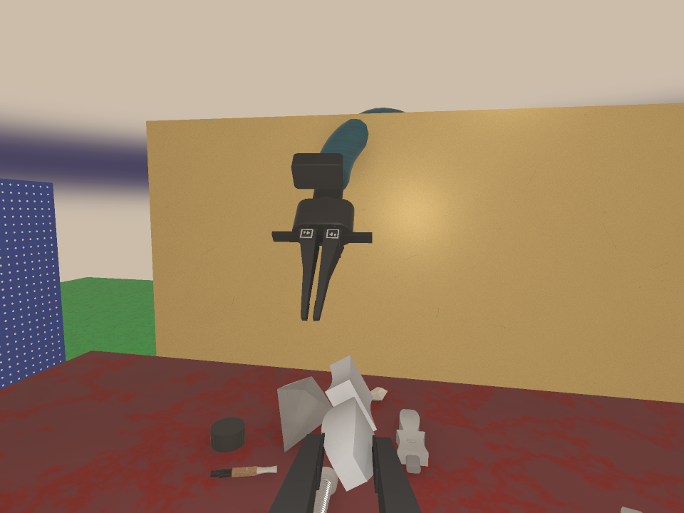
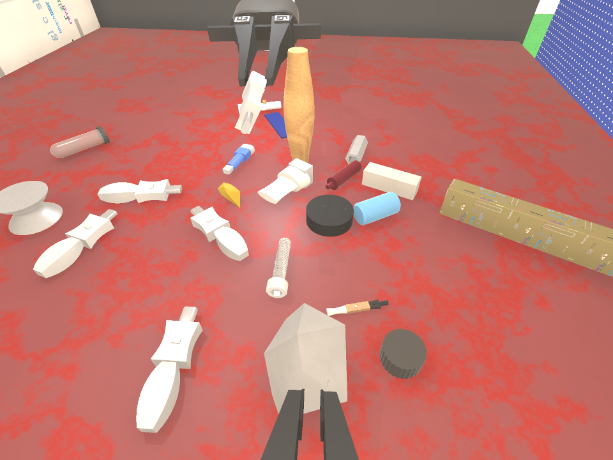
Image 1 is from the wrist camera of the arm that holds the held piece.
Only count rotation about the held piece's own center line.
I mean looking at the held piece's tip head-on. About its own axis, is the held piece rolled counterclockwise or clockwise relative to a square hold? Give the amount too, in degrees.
clockwise, 29.8°

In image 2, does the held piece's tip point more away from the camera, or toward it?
toward

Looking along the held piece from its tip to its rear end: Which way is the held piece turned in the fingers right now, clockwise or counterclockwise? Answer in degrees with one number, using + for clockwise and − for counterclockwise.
29.8

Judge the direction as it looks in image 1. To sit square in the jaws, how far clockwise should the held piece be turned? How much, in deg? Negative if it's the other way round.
29.8

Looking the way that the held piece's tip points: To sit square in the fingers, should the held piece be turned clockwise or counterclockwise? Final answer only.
clockwise
